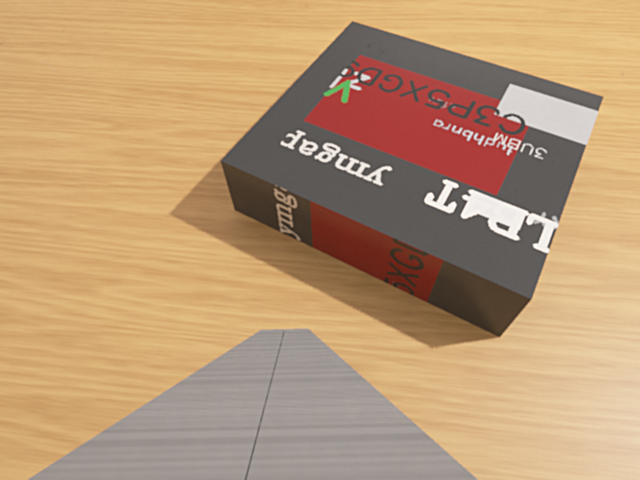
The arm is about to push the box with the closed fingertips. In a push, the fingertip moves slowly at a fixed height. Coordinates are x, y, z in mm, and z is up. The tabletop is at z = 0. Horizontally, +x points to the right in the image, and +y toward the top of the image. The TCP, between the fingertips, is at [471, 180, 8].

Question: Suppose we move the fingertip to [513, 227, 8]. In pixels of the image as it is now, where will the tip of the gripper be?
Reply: [423, 205]

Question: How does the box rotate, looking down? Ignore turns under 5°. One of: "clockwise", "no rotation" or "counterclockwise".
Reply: counterclockwise
